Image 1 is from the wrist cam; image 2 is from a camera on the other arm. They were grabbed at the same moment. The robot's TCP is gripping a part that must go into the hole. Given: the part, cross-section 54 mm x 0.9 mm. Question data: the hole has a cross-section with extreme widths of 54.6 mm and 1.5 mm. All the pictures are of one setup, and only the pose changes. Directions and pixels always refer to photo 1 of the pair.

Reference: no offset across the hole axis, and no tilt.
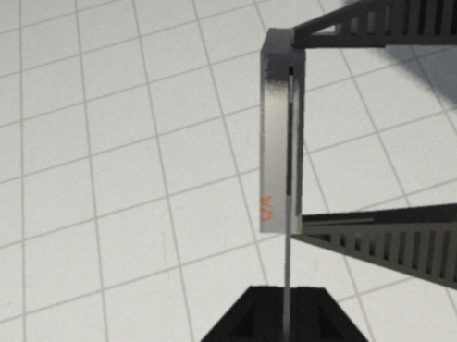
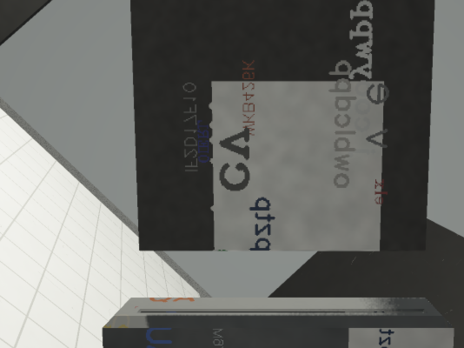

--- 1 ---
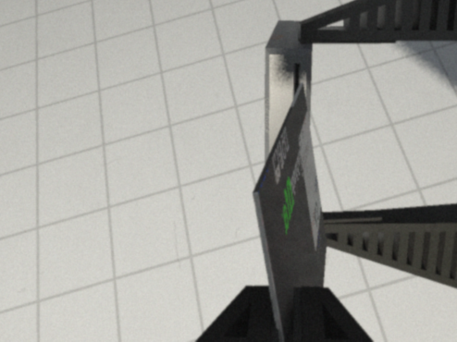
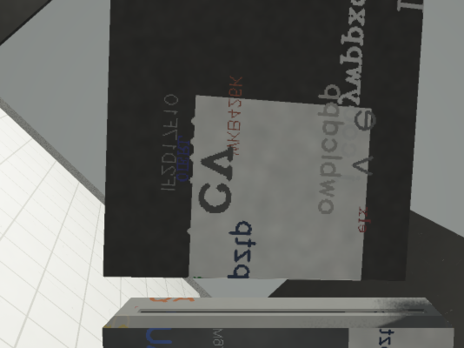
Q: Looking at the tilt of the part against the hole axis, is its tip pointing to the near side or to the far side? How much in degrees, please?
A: 3° to the far side
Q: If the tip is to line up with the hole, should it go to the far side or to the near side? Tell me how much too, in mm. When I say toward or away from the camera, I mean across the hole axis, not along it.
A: 4 mm to the near side
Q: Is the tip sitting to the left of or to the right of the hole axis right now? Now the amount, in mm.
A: 6 mm right
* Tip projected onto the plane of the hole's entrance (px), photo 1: (314,156)
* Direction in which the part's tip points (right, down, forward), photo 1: [0.11, -0.26, 0.96]

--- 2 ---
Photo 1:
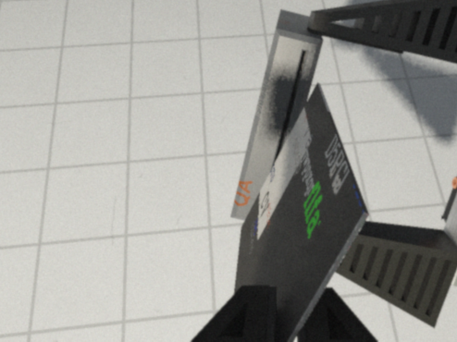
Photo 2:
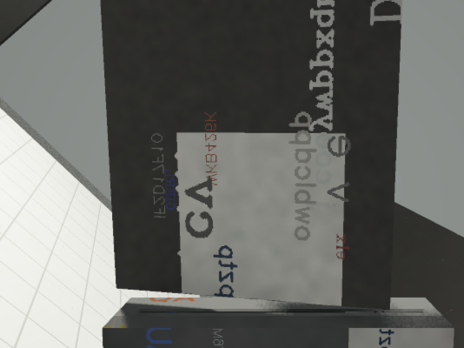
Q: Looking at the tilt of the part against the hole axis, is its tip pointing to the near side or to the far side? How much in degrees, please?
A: 0°
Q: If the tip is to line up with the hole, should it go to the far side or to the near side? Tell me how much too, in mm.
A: 7 mm to the near side
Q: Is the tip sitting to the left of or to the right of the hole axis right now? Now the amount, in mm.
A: 1 mm left
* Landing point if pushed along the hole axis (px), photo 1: (279,155)
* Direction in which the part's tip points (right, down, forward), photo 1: [-0.02, -0.29, 0.96]

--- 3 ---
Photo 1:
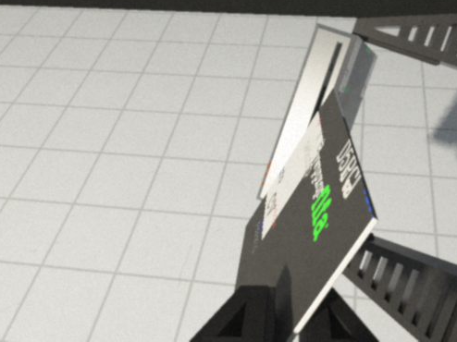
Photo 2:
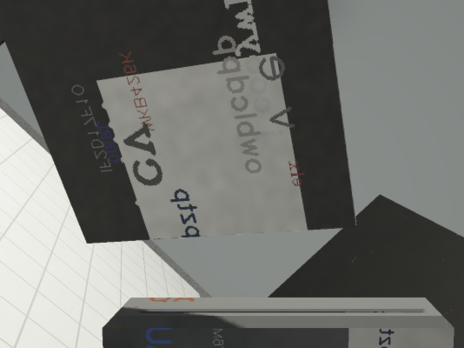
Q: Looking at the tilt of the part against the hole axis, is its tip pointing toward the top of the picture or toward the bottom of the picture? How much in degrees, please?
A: 16° up
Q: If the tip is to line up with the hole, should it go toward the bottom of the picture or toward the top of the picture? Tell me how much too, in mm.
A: 12 mm up
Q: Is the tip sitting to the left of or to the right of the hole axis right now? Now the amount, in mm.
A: 4 mm left
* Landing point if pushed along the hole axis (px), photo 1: (300,156)
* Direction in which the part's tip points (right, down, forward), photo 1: [0.02, -0.29, 0.96]
